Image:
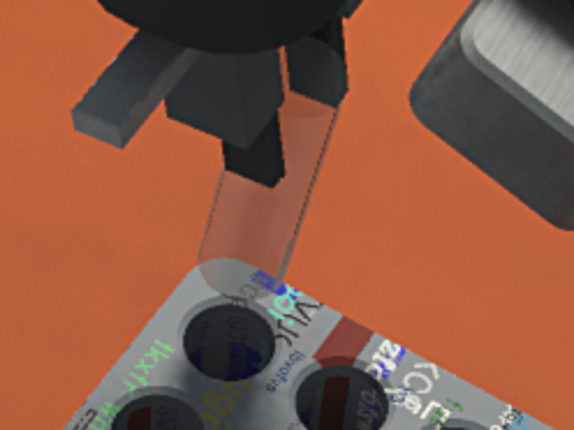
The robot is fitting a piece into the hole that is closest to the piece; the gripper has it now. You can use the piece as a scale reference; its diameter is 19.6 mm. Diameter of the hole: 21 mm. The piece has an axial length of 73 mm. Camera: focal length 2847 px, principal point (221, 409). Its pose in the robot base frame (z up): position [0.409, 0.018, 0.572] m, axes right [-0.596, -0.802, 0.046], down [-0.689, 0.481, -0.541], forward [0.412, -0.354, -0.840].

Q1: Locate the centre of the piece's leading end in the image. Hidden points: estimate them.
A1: (241, 264)

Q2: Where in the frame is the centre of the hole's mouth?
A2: (229, 338)

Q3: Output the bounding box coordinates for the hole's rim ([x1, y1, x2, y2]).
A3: [183, 300, 276, 377]

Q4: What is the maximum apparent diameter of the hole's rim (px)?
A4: 93 px

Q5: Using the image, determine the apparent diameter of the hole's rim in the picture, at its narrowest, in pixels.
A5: 77 px

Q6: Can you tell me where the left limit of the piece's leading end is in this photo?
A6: (201, 258)

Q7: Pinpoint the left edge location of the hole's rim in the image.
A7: (183, 334)

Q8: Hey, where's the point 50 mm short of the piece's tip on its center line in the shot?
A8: (279, 139)

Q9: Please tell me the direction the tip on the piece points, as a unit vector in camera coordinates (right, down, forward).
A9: [-0.15, 0.46, 0.88]

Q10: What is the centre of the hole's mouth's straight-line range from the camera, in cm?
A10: 64.0 cm

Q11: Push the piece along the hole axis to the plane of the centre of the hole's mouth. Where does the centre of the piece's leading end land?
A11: (235, 335)

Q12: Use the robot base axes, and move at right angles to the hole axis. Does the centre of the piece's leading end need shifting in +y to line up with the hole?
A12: Yes

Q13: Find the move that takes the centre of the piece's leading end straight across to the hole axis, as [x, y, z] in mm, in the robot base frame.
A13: [-0.1, 1.6, 0.0]

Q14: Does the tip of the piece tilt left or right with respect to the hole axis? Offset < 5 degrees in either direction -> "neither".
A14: Left

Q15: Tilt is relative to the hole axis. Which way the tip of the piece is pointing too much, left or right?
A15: It points too much to the left.

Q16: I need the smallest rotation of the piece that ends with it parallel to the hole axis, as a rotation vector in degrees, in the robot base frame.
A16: [-2, 8, 0]

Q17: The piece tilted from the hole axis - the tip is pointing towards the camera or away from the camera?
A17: Away

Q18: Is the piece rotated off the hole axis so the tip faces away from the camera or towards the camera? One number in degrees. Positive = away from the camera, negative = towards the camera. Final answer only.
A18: 5

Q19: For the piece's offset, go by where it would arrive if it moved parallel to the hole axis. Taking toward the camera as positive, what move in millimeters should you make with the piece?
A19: 1.1 mm

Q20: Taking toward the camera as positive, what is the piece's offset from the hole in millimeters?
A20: -1.1 mm
